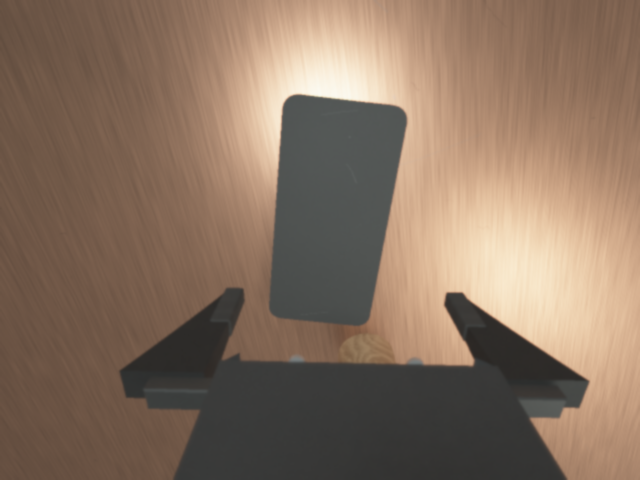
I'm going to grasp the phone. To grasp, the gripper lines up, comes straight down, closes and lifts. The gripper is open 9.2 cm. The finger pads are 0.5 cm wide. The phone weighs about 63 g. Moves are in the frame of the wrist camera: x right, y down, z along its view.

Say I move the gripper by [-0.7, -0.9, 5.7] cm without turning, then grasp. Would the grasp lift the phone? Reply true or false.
false

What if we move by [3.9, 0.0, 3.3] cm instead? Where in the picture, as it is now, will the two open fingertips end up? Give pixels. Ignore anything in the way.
[327, 285] and [494, 289]

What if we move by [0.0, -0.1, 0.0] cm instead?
[244, 292] and [444, 296]

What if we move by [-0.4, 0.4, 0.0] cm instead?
[235, 304] and [434, 308]

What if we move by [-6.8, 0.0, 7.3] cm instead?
[165, 278] and [303, 280]
